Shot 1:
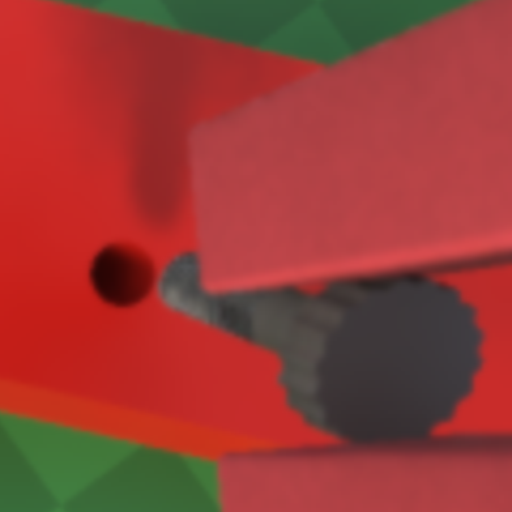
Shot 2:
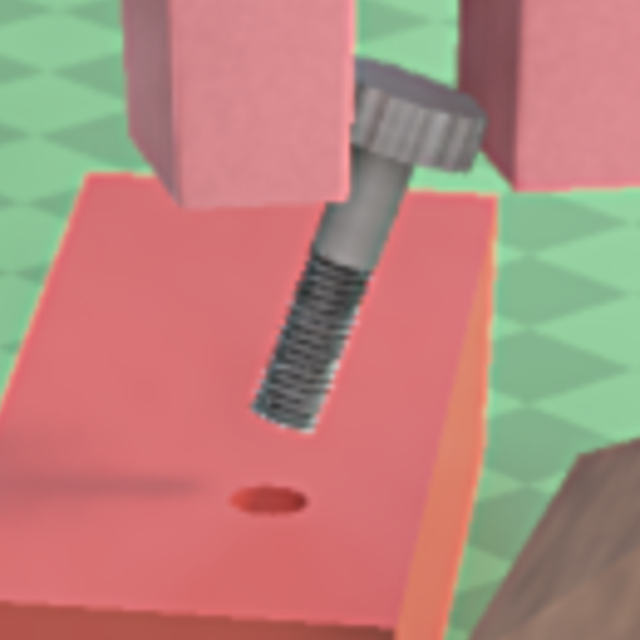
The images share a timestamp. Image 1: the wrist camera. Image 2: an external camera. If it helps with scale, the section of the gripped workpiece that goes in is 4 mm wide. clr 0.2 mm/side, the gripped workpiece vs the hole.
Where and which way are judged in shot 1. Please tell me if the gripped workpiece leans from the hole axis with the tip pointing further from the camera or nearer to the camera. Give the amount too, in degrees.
nearer, 1°

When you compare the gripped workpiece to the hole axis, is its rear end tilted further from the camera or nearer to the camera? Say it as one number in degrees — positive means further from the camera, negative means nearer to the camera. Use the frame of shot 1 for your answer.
1

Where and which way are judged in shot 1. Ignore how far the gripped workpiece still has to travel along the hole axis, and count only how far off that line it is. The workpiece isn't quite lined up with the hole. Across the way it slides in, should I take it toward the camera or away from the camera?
toward

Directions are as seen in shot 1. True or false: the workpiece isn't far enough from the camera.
False

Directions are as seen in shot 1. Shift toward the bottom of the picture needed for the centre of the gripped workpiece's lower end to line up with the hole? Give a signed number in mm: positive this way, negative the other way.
-1

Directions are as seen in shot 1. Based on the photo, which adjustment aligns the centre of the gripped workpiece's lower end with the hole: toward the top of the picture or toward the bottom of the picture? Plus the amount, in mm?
up, 1 mm

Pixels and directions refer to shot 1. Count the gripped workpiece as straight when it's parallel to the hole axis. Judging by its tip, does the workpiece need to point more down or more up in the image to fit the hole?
down

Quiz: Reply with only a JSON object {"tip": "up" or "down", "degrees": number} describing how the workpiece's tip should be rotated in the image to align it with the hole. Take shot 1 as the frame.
{"tip": "down", "degrees": 19}
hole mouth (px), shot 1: [122, 273]
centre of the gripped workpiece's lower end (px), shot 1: [186, 281]
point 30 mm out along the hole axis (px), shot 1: [421, 213]
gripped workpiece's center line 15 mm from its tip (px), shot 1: [343, 343]
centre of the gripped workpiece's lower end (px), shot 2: [281, 419]
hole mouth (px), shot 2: [268, 500]
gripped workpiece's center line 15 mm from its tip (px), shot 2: [378, 164]
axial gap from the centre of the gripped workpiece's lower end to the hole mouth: 4 mm
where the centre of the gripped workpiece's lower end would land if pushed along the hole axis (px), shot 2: [278, 485]
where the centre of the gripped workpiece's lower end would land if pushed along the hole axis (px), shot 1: [155, 286]

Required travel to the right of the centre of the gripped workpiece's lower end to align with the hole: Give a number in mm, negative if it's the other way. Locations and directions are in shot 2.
-1
